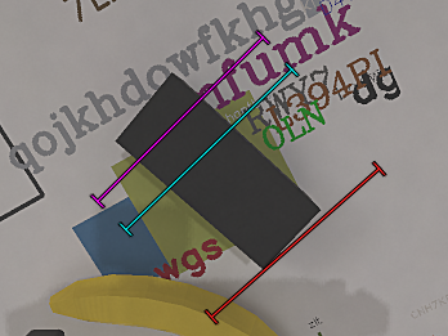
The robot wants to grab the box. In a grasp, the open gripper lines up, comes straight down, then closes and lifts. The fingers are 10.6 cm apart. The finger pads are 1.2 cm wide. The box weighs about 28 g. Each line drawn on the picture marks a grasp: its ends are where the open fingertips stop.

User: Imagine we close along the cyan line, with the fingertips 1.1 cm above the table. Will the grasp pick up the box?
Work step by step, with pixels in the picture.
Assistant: Open fingertips: [125, 229] and [291, 69]
Way in: clear.
The fingers overlap it by 2.8 cm from their tips.
Width at the pads: 3.5 cm
Once gripped, the pads press on it about 5° from head-on.
Weight: about 28 g
Center of mass: [221, 170], 1.1 cm horizontally from the middle of where it's gripped
The pads can hold that.
Answer: Yes
